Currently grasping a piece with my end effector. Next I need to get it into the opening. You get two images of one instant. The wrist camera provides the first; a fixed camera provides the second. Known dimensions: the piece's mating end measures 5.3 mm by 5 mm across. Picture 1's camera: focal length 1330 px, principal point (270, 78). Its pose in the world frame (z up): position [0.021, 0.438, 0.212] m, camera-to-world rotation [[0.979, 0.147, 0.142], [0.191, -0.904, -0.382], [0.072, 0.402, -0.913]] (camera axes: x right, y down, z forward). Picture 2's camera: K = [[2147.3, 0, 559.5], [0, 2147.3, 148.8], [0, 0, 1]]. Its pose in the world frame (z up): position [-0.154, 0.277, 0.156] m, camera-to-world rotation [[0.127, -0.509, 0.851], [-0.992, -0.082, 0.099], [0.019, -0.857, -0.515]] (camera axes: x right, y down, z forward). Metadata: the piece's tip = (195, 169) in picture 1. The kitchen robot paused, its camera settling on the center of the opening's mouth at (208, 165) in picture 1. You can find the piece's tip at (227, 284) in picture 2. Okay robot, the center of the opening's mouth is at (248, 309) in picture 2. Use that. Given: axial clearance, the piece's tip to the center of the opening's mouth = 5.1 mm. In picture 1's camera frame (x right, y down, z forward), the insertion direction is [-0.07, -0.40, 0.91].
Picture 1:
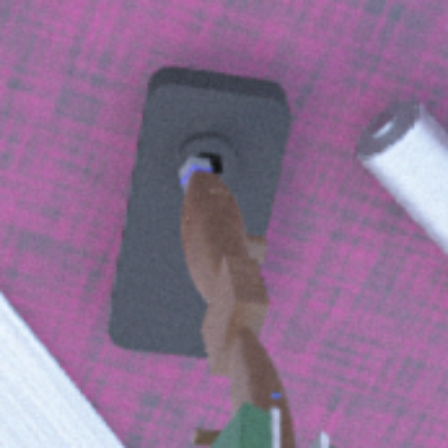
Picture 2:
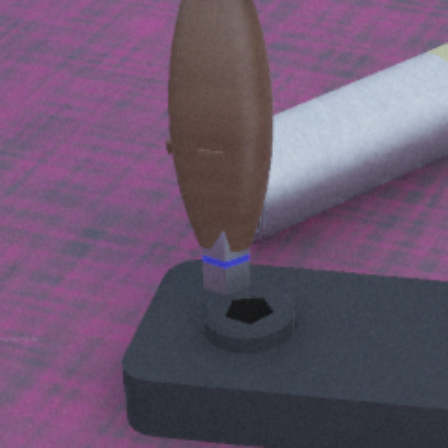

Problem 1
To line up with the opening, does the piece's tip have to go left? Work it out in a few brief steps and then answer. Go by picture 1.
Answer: Tip at (195, 169), opening at (208, 165)
Gap along the axis ≈ 5.1 mm
Pushed straight in, it lands at (194, 155)
Its miss has a component of 12.7 px left
Scale that way ≈ 5.9 px/mm
Offset = 12.7 / 5.9 = 2.2 mm
So: No
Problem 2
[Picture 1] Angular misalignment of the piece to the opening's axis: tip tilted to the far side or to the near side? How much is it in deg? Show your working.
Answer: If it were straight, the piece would be seen about 28° from end-on
It's seen about 30° from end-on
Its rear end leans 30 - 28 = 2° to the far side, so its tip points to the near side
So: 2° to the near side
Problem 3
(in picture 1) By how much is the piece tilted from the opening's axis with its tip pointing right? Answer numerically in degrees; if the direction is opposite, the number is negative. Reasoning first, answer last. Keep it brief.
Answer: Tip at (195, 169)
50 mm back along its center line: (243, 349)
If it were straight, that would be at (203, 345)
The difference has a component of 39.8 px right
At about 7.58 px/mm, that's 39.8 / 7.58 = 5.3 mm
Its rear end leans asin(5.3 / 50) = 6° that way, so its tip points left
So: -6
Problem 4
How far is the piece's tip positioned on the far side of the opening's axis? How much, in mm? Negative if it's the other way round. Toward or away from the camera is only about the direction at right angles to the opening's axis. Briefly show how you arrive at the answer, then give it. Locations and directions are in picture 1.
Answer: Picture 1: tip at (195, 169), opening at (208, 165)
Picture 2: tip at (227, 284), opening at (248, 309)
Let g be the gap along the axis, d the offset away from picture 1's camera, and s the offset to the right in picture 1
s ≈ -2.1 mm
In picture 1 it looks 0.4 mm out along the axis: 0.46 g + 0.89 d + 0.01 s = 0.4
In picture 2 it looks 3.0 mm out along the axis: 0.82 g - 0.04 d + 0.57 s = 3.0
Solving: g = 5.0 mm, d = -2.1 mm
So: -2.1
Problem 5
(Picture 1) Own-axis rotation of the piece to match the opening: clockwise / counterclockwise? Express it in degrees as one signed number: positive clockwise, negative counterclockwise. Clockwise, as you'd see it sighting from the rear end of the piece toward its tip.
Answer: -5
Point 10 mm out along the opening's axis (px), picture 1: (209, 194)
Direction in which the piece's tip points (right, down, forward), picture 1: [-0.18, -0.42, 0.89]
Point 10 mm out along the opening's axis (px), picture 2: (244, 237)
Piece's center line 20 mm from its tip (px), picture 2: (221, 125)
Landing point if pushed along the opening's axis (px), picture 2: (229, 320)
